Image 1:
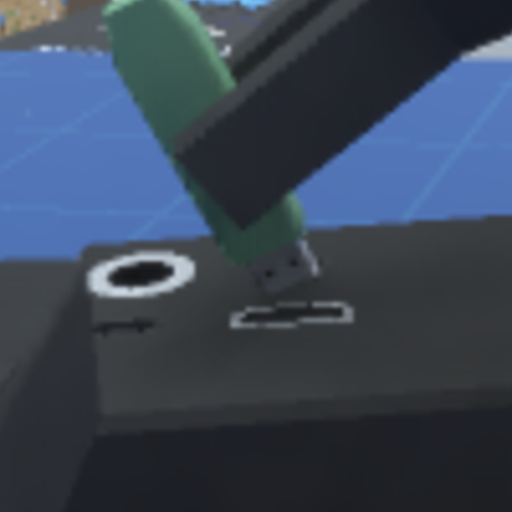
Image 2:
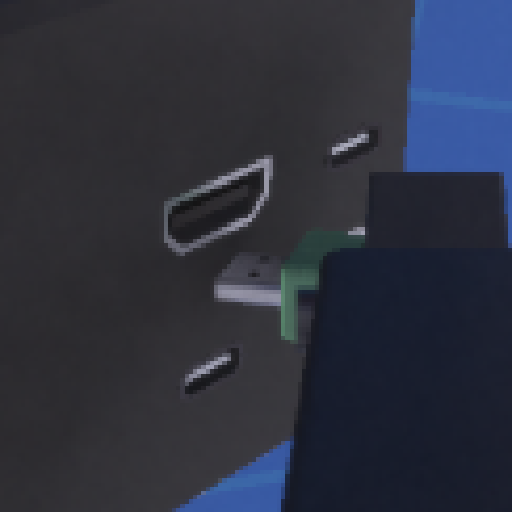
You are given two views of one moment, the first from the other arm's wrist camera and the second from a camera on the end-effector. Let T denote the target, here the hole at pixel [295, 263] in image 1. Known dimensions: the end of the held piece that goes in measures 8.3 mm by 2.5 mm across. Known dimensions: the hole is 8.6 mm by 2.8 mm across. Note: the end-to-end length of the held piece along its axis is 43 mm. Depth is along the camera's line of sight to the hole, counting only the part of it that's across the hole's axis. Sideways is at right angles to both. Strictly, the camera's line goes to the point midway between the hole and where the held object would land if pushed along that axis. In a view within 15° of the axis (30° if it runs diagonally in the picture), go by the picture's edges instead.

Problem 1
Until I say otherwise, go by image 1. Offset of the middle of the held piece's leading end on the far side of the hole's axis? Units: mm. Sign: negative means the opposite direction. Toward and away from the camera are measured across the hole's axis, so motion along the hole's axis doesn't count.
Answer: -11.1
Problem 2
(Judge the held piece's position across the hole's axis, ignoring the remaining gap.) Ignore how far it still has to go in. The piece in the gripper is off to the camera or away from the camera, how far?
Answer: To the camera, 11.1 mm.
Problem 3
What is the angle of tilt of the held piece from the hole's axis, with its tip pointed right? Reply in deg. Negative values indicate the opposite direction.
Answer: 21.9
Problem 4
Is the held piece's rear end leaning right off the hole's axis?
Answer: no
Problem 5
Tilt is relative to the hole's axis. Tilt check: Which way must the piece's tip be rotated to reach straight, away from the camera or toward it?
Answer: The tip must be rotated 1.7° toward the camera.
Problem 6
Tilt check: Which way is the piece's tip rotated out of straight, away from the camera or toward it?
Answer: The tip is rotated 1.7° away from the camera.
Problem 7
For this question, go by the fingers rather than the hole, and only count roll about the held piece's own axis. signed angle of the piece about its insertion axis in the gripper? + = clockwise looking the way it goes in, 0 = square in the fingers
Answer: +7.3°
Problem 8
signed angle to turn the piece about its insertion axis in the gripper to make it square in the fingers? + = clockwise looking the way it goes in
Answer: -7.3°
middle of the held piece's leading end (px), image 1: (293,283)
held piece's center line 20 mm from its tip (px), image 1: (222,158)
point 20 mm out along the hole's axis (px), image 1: (281,127)
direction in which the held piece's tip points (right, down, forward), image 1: [0.43, 0.77, 0.47]
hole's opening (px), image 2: (212,371)
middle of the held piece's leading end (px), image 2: (227,275)
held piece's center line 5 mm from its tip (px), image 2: (276,280)
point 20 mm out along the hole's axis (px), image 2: (373,438)
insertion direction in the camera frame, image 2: [-0.82, -0.23, 0.52]
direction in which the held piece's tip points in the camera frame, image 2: [-0.97, -0.08, 0.21]
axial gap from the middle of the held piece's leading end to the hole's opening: 1.6 mm
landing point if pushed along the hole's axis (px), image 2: (214,270)
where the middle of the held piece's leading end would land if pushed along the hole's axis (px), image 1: (294,294)
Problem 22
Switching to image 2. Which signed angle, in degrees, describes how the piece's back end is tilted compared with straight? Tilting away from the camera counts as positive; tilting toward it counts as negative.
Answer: +16.9°
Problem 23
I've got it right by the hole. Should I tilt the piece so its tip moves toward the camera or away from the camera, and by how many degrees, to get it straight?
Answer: Tip away from the camera, 16.9°
